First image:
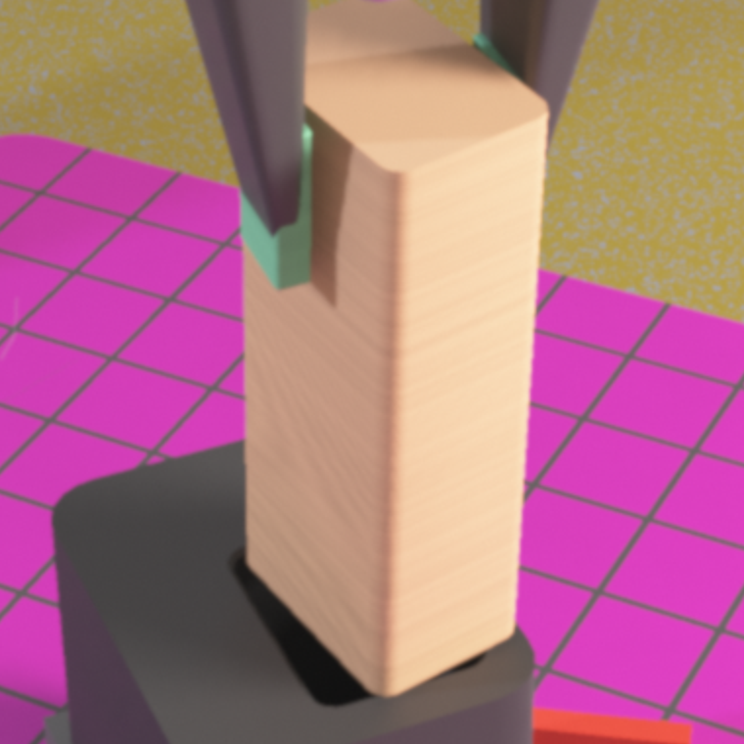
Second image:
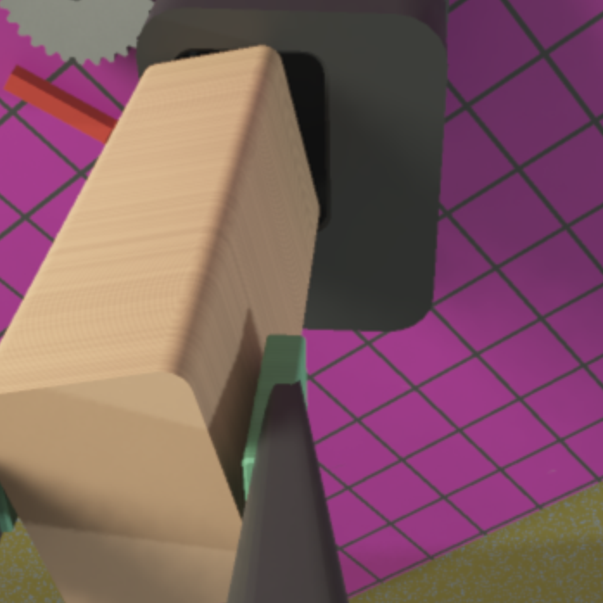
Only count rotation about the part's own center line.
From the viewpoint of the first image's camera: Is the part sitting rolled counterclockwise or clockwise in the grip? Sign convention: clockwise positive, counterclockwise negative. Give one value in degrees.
-12

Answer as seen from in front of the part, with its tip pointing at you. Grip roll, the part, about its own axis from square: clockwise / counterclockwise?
clockwise
